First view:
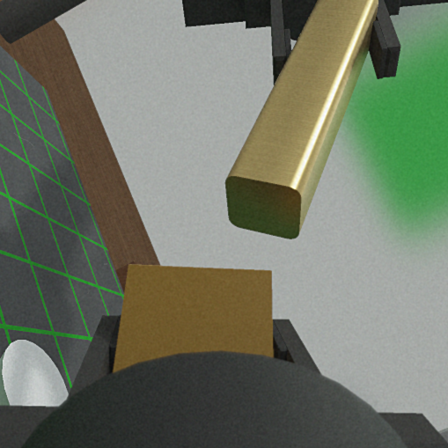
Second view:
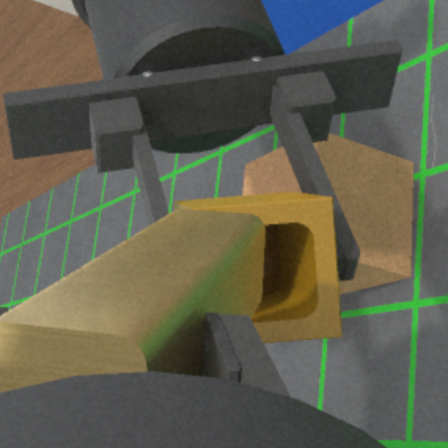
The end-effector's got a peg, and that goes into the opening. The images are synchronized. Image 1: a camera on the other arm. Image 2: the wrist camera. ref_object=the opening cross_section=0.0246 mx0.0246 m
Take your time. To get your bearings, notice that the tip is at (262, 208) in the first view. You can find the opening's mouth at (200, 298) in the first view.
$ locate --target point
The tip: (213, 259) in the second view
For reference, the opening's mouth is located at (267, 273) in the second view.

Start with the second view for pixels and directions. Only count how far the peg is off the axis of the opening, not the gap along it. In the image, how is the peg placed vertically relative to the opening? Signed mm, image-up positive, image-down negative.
+6.1 mm
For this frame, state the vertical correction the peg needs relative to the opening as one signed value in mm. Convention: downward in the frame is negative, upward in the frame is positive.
-6.1 mm
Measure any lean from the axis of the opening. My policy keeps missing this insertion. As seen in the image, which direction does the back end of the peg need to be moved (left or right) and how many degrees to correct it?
Right, 18 degrees
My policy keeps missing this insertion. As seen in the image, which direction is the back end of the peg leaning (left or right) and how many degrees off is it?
Left, 18 degrees
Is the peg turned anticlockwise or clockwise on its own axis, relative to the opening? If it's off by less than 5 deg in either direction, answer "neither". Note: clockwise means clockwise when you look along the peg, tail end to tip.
Clockwise
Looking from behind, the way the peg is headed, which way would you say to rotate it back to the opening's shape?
Counterclockwise.
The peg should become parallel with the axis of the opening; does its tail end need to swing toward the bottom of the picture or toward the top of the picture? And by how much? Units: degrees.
5 deg up
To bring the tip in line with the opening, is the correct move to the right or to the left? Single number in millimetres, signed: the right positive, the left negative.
+17.2
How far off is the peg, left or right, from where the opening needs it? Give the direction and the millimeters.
17.2 mm left
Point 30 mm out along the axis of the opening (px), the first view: (205, 211)
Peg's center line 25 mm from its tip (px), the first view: (287, 151)
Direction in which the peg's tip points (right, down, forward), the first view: [-0.39, 0.77, -0.51]
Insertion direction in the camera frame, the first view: [-0.07, 0.86, -0.50]
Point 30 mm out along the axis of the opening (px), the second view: (294, 288)
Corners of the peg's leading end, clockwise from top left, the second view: (167, 207), (266, 214), (261, 312), (163, 302)
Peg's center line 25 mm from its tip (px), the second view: (190, 283)
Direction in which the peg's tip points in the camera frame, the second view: [0.31, -0.13, 0.94]
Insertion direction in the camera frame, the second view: [-0.01, -0.04, 1.00]
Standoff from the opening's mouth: 26.2 mm
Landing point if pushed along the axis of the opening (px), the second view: (199, 249)
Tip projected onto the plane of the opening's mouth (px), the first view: (263, 289)
